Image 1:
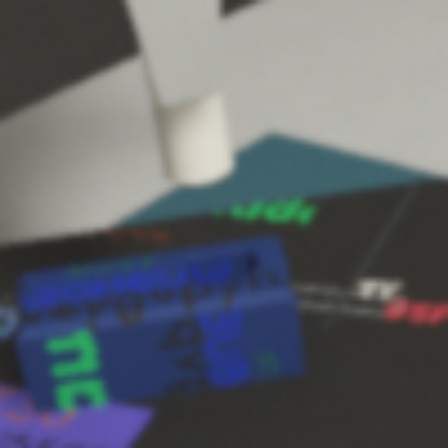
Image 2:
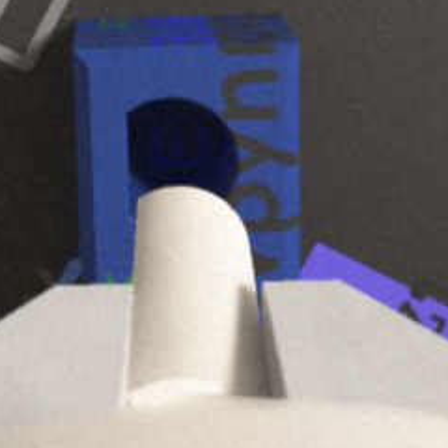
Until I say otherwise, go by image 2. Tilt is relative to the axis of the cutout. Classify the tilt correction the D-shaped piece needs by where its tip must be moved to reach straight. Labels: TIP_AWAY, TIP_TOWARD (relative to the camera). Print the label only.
TIP_AWAY
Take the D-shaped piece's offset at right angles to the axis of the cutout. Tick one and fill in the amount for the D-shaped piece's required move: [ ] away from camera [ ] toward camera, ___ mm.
Toward camera, 1.8 mm
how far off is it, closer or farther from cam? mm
farther, 1.8 mm
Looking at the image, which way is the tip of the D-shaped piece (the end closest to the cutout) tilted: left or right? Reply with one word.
right
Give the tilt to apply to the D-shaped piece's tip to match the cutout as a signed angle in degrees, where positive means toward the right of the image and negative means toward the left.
-2.4°
